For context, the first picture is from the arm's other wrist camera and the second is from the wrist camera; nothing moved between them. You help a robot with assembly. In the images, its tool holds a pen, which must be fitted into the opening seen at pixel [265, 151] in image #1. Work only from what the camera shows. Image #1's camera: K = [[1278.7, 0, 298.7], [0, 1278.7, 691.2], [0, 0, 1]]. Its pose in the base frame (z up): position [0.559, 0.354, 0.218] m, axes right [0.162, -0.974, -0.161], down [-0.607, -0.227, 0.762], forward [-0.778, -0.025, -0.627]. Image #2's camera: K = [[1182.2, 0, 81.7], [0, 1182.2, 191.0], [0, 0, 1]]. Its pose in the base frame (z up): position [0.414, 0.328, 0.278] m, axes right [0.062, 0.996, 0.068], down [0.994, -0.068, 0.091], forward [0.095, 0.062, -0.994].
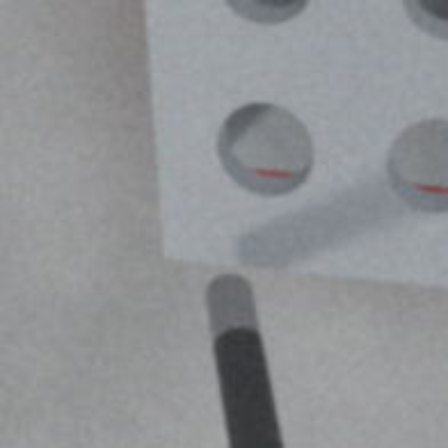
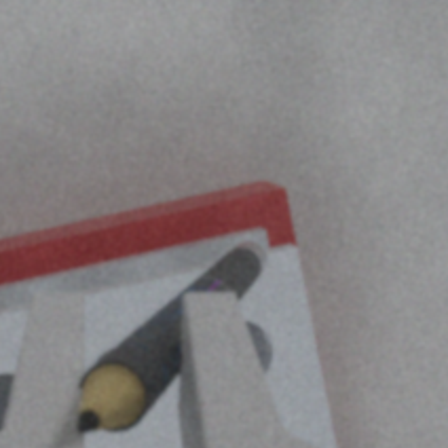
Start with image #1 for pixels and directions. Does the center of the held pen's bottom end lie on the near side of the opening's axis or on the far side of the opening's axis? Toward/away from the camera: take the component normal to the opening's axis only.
Far side
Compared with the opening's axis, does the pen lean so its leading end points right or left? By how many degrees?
Left, 19°
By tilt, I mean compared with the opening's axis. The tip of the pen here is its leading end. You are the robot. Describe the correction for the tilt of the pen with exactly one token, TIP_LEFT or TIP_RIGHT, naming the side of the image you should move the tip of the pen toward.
TIP_RIGHT
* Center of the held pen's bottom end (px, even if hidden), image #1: (227, 289)
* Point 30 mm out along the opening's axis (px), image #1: (221, 275)
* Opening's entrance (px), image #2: (239, 353)
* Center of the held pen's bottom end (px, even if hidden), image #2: (249, 259)
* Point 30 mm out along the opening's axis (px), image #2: (274, 393)
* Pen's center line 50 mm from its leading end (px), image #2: (209, 299)
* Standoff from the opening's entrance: 4.9 mm
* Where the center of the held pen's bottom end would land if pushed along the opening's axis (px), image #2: (244, 255)
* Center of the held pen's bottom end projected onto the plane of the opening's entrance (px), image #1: (234, 270)
